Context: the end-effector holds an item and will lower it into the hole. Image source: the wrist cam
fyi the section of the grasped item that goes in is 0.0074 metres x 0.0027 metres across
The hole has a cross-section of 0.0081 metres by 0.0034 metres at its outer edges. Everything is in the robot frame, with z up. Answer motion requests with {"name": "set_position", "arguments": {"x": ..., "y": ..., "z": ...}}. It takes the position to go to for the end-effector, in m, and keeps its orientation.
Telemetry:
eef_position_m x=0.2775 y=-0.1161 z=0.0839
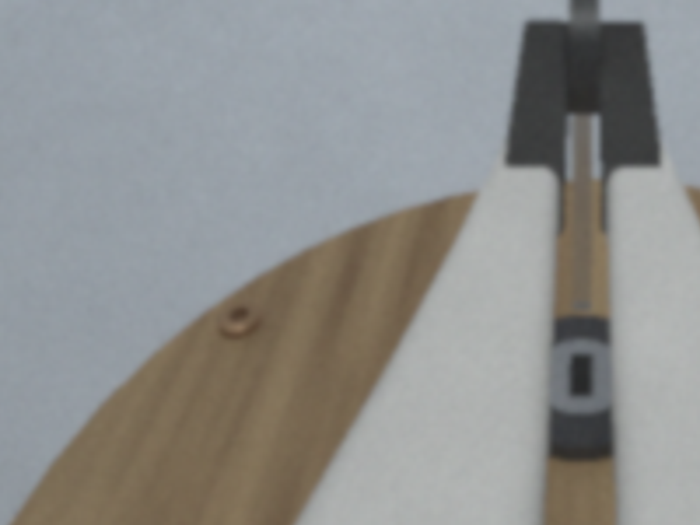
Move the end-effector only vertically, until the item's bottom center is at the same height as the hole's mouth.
{"name": "set_position", "arguments": {"x": 0.2775, "y": -0.1161, "z": 0.0724}}
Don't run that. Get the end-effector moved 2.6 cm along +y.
{"name": "set_position", "arguments": {"x": 0.2775, "y": -0.0901, "z": 0.0839}}
